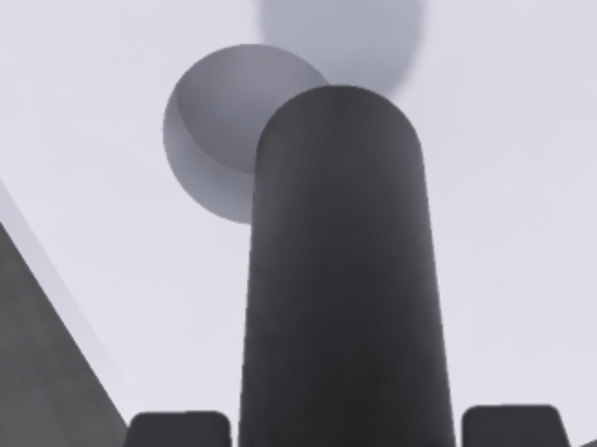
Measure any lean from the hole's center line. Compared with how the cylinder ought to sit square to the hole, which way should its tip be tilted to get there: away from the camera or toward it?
Away from the camera
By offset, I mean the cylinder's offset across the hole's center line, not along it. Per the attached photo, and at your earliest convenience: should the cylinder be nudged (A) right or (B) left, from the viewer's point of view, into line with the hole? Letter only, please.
B
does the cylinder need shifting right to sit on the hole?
no
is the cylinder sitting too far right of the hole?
yes
